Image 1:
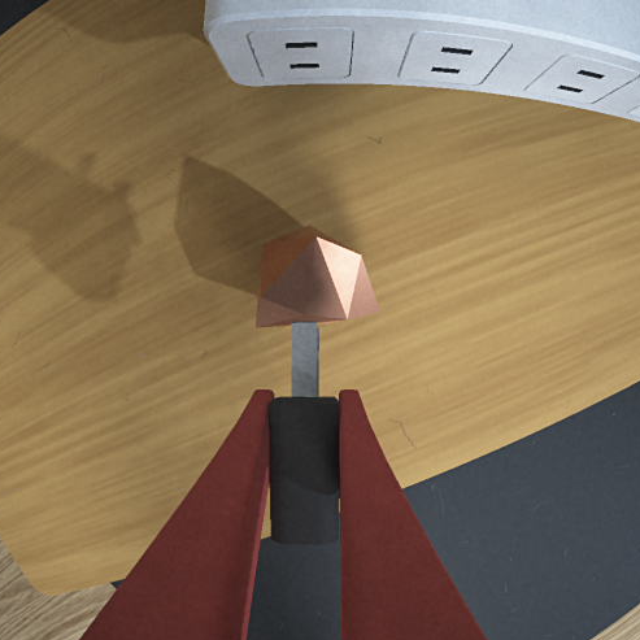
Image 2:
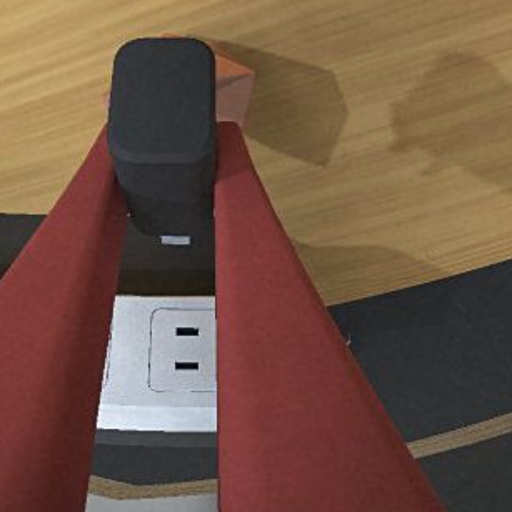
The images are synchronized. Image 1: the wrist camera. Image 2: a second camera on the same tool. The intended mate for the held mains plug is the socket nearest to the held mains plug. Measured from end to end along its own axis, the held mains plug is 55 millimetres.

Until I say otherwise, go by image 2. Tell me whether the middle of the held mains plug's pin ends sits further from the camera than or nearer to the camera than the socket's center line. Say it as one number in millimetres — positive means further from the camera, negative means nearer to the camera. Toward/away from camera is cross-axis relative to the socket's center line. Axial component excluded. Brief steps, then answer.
Image 2: leading end at (176, 216), socket at (187, 348)
Image 1: leading end at (306, 325), socket at (303, 56)
Let g be the gap along the axis, d the offset away from image 2's camera, and s the offset to the right in image 2
s ≈ 0.3 mm
In image 2 it looks 31.8 mm out along the axis: 0.38 g + 0.93 d = 31.8
In image 1 it looks 65.7 mm out along the axis: 0.89 g + 0.44 d + 0.07 s = 65.7
Solving: g = 71.3 mm, d = 5.1 mm
Answer: 5.1
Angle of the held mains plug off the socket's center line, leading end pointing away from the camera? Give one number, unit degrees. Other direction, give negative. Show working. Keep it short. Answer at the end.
If it were straight, the held mains plug would be seen about 35° from end-on
It's seen about 21° from end-on
Its tail end leans 35 - 21 = 14° nearer to the camera, so its leading end points further from the camera
Answer: 14
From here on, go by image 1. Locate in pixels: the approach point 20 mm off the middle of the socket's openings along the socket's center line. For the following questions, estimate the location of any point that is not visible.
(302, 125)
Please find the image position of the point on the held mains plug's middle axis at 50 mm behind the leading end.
(306, 516)
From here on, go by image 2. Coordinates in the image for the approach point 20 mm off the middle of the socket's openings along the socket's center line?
(184, 324)
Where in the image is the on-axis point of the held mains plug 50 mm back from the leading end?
(164, 108)
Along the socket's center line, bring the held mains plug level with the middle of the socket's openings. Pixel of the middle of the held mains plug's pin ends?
(186, 334)
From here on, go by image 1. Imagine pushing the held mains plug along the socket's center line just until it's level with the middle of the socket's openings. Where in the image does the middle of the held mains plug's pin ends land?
(305, 64)
